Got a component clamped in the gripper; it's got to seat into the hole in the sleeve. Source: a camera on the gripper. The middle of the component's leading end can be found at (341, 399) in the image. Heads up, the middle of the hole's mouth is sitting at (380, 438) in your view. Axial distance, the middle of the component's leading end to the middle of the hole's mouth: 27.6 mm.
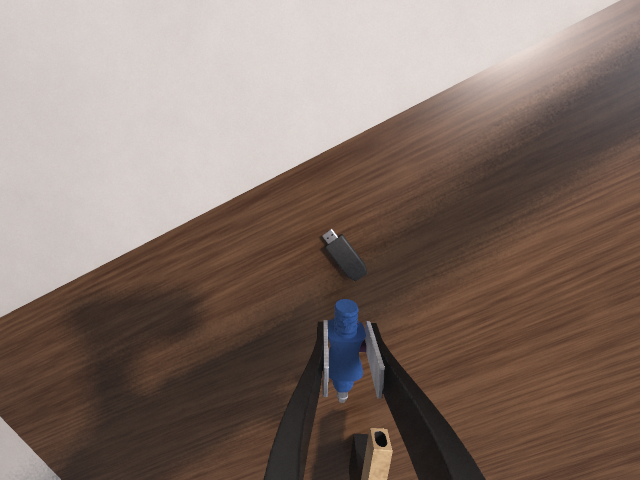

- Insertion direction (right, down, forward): [-0.08, 0.96, 0.25]
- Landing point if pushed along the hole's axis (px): (337, 434)
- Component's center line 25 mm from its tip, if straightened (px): (346, 364)
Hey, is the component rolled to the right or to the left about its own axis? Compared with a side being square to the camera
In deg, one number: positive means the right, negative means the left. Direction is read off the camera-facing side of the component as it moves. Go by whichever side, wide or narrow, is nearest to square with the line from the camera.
6
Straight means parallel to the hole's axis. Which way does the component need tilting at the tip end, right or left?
Left
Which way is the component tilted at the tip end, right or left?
Right
